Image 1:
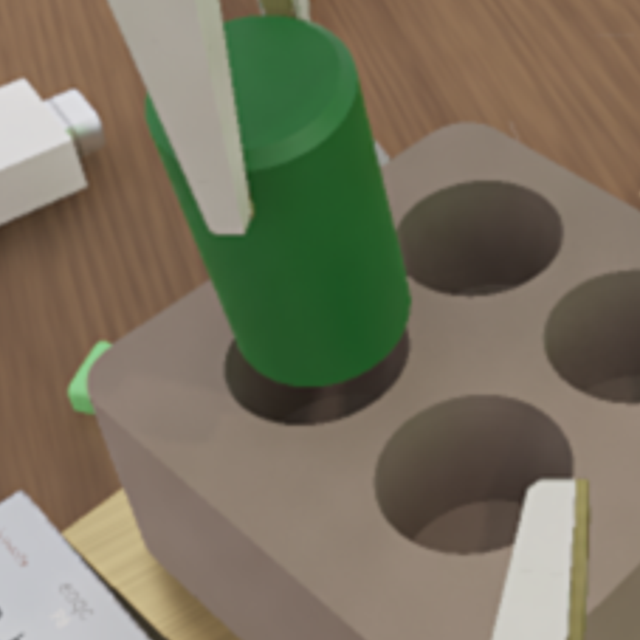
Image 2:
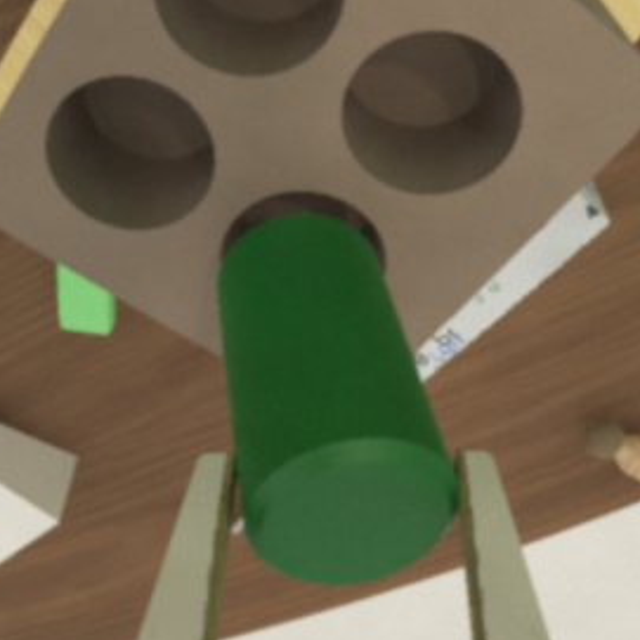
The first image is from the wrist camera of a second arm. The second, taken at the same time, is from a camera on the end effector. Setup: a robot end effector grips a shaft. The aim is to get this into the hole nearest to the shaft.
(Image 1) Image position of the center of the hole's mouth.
(317, 354)
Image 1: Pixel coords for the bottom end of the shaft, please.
(324, 316)
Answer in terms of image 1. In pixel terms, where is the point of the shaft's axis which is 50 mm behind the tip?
(260, 117)
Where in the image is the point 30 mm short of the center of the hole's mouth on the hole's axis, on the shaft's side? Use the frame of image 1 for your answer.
(287, 222)
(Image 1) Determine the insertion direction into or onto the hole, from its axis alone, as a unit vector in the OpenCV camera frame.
[0.03, 0.77, 0.63]
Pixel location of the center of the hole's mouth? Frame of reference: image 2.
(302, 263)
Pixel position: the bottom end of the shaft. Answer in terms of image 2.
(297, 279)
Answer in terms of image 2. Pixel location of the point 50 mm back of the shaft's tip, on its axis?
(346, 485)
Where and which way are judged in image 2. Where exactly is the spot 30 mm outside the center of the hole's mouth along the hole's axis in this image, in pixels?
(295, 368)
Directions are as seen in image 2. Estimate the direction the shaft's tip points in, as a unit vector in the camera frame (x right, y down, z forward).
[-0.17, -0.54, 0.83]
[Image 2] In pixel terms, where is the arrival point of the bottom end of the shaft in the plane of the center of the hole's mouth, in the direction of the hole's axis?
(299, 252)
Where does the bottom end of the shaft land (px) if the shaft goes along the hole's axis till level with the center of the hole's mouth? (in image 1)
(332, 352)
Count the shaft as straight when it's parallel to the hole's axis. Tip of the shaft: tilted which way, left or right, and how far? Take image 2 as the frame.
10° to the left
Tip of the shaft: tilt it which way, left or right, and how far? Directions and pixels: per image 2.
10° to the right
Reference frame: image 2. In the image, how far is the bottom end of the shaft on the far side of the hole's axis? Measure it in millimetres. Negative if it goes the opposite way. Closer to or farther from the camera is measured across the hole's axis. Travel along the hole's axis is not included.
-2
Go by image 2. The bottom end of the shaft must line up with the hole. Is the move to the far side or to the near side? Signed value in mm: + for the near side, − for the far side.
-2
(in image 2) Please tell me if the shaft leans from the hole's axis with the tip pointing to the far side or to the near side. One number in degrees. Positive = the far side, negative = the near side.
+2
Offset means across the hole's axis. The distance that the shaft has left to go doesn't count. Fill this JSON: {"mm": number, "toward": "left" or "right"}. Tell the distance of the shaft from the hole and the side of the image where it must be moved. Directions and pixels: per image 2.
{"mm": 1, "toward": "right"}
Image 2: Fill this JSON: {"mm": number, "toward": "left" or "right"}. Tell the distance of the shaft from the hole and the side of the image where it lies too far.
{"mm": 1, "toward": "left"}
